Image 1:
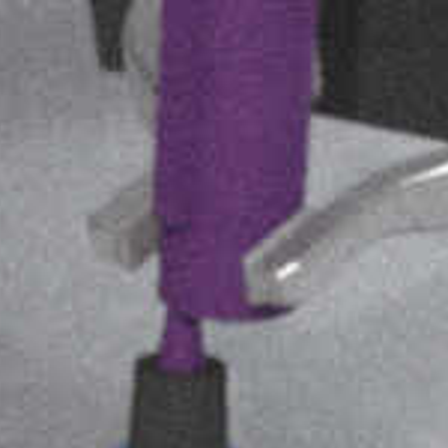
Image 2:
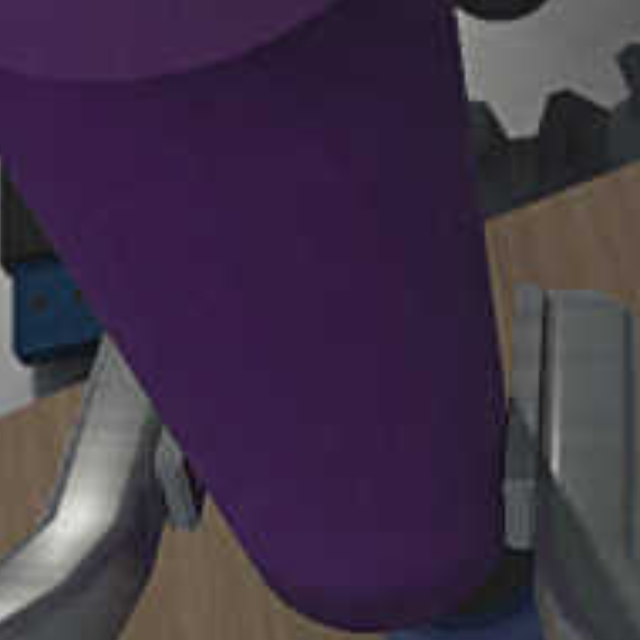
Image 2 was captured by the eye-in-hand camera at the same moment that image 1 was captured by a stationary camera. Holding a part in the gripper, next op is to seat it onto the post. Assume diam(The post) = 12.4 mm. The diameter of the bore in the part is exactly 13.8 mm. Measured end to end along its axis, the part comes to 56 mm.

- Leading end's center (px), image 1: (227,301)
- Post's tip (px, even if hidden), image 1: (183,304)
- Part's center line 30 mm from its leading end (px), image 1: (241,51)
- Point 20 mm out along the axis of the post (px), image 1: (189,138)
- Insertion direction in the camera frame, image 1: [-0.05, 0.90, 0.43]
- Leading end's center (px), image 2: (376,491)
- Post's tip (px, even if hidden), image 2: (441,432)
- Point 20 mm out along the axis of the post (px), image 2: (415,287)
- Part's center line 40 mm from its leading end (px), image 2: (249,133)
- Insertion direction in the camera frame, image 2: [0.09, 0.55, 0.83]
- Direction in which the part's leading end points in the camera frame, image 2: [0.11, 0.56, 0.82]
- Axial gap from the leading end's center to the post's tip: 0.3 mm
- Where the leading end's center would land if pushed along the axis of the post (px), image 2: (377,493)
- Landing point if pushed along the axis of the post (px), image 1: (227,303)

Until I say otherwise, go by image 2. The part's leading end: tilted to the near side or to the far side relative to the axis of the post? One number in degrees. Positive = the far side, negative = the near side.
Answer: -1

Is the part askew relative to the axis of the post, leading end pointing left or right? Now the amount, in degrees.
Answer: Right, 1°

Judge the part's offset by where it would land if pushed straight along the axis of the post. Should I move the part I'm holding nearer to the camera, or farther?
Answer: I should move it farther.

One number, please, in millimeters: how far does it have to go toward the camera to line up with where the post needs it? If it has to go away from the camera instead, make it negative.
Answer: -2.7 mm

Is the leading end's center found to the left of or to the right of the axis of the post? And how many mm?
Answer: Left, 4.7 mm

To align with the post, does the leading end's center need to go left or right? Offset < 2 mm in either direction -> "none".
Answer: Right
